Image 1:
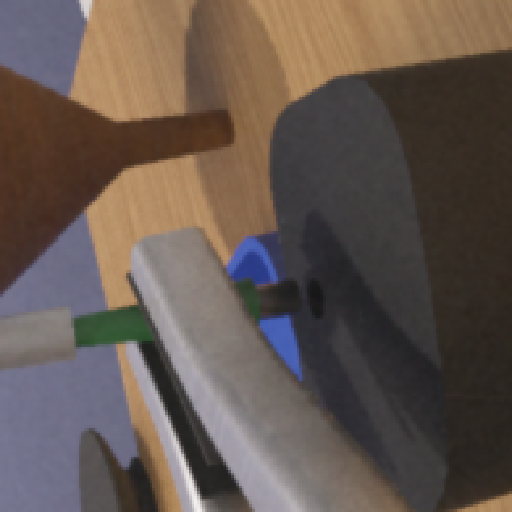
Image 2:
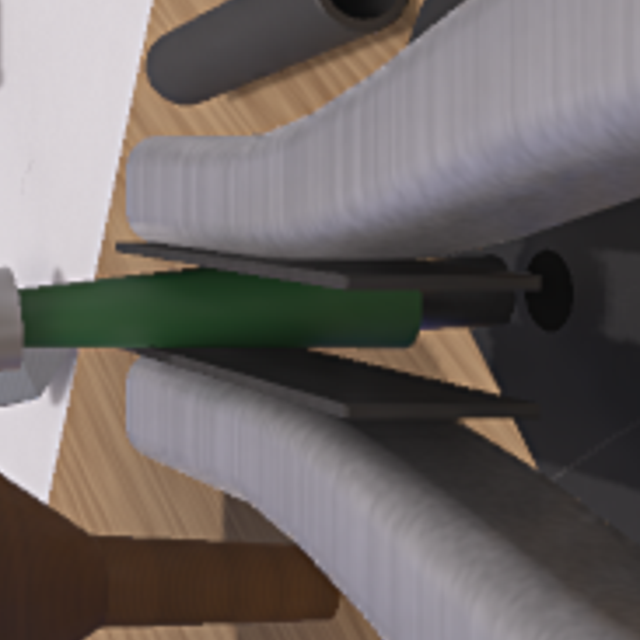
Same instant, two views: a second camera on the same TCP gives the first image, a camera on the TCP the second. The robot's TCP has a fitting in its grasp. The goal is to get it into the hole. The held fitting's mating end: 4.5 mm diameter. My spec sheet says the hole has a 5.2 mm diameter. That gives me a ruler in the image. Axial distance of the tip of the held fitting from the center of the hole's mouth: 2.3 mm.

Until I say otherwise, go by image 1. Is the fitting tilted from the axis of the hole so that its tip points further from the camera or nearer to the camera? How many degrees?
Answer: 8° nearer

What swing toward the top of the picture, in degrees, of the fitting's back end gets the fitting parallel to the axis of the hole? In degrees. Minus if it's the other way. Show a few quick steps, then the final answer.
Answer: Tip at [296, 296]
30 mm back along its center line: [68, 333]
If it were straight, that would be at [72, 340]
The difference has a component of 8.4 px toward the top of the picture
At about 8.16 px/mm, that's 8.4 / 8.16 = 1.0 mm
Its back end leans asin(1.0 / 30) = 2° that way, so its tip points toward the bottom of the picture
Final answer: -2

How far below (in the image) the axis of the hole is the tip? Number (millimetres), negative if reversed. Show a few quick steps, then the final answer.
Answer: Tip at [296, 296], hole at [316, 299]
Gap along the axis ≈ 2.3 mm
Pushed straight in, it lands at [312, 293]
Its miss has a component of 6.6 px toward the top of the picture
Scale that way ≈ 8.0 px/mm
Offset = 6.6 / 8.0 = 0.8 mm
Final answer: -0.8
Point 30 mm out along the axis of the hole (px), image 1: [93, 344]
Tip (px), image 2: [499, 290]
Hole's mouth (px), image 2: [548, 290]
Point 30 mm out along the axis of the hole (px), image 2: [58, 289]
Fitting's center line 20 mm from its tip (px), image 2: [165, 309]
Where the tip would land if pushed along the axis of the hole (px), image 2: [537, 290]

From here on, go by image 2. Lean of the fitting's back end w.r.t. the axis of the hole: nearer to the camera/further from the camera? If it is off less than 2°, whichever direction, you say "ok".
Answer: Further

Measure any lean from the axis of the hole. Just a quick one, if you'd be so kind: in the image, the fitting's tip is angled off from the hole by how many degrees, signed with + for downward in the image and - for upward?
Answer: -4°
